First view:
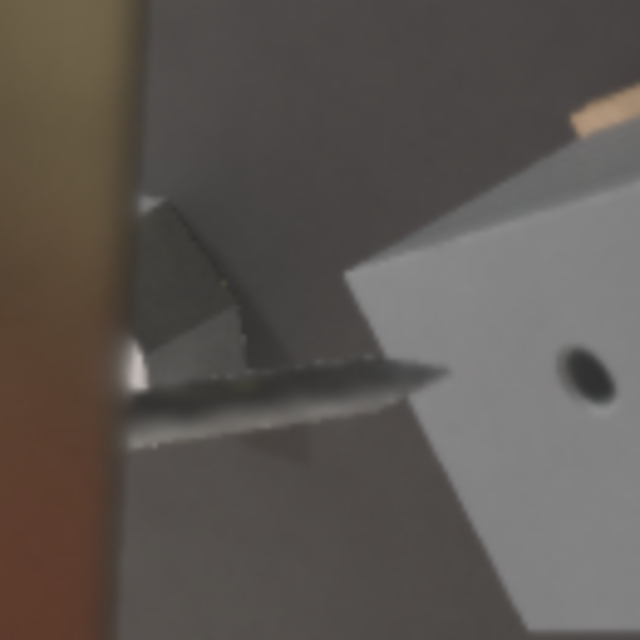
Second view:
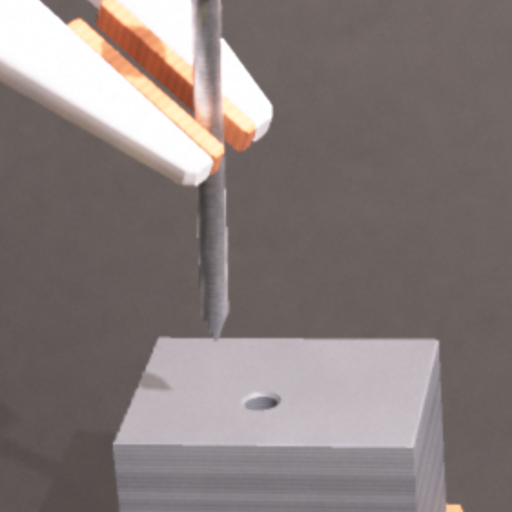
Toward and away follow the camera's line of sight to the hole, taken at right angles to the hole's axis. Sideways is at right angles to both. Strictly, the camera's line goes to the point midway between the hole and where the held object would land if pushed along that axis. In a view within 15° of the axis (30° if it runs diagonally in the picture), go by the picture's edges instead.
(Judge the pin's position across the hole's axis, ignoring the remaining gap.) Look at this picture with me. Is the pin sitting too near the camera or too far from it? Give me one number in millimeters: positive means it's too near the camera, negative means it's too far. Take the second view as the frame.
+5.0 mm
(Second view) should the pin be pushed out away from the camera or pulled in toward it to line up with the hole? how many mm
pushed out away from the camera, 5.0 mm
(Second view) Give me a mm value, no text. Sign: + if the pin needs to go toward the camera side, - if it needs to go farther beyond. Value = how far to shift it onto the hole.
-5.0
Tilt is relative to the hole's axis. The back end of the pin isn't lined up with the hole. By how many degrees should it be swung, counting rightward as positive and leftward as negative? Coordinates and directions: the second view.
-2°
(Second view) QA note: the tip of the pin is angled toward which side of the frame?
Left
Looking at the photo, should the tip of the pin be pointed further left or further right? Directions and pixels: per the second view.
It should be pointed further right.
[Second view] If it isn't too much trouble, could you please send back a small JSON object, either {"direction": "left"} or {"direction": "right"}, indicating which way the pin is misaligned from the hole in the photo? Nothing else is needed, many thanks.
{"direction": "left"}
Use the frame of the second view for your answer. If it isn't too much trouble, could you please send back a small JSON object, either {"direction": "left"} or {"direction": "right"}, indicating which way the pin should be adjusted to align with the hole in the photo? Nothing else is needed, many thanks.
{"direction": "right"}
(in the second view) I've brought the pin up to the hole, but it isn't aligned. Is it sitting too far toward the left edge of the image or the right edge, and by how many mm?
The left edge, 5.0 mm
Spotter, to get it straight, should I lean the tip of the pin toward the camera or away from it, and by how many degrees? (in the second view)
Toward the camera, 21°
